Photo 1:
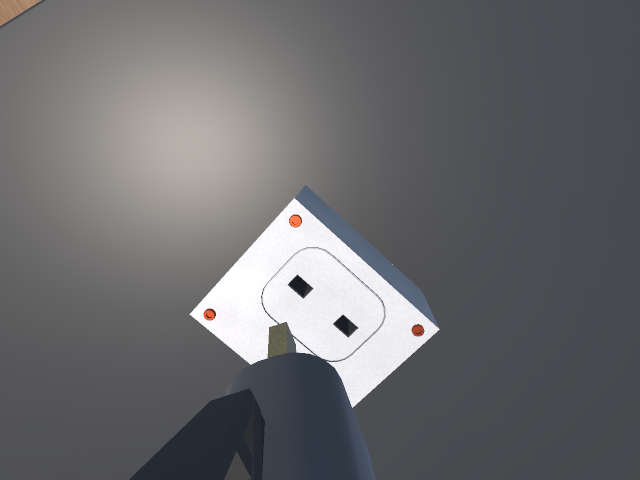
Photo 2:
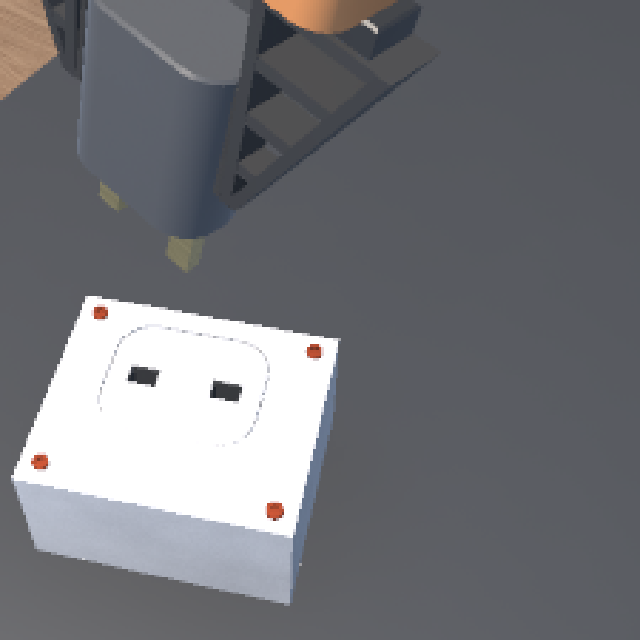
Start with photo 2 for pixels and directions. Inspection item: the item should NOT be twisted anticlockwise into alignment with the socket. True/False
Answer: False

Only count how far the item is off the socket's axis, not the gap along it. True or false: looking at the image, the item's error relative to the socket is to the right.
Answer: False

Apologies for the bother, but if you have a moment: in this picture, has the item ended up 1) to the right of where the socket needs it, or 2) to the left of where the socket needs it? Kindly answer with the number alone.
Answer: 2

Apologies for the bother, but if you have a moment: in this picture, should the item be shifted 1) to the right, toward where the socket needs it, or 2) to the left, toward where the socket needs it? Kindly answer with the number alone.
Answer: 1

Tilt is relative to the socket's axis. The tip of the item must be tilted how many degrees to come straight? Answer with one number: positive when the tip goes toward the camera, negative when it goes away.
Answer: +3°

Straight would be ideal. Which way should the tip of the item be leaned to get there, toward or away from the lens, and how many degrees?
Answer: Toward the lens, 3°

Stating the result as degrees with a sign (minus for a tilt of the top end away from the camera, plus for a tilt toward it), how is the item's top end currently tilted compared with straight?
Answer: +3°

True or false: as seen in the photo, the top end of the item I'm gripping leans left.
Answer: False

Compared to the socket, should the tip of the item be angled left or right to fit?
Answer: Right.

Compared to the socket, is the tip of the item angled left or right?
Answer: Left.

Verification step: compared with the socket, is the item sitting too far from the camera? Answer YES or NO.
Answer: YES

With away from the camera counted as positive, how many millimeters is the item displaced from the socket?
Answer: 5.2 mm
